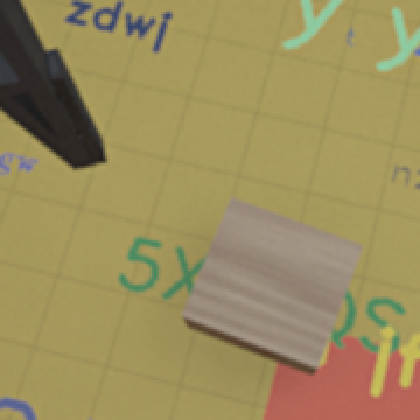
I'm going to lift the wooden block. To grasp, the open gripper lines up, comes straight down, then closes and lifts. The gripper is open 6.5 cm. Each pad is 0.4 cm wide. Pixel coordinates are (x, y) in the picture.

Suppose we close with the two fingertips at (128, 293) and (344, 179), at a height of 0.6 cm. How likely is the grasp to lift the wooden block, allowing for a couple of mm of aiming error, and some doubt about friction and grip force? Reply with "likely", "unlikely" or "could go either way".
unlikely
